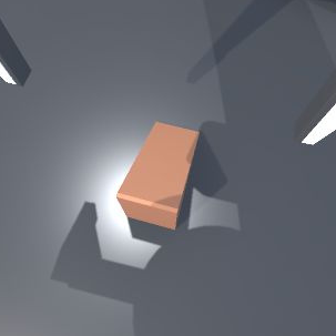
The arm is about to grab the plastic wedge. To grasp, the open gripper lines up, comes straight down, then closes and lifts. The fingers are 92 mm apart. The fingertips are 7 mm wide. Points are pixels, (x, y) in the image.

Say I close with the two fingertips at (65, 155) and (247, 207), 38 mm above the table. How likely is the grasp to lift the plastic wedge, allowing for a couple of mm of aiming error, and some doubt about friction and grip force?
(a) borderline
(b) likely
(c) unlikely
a
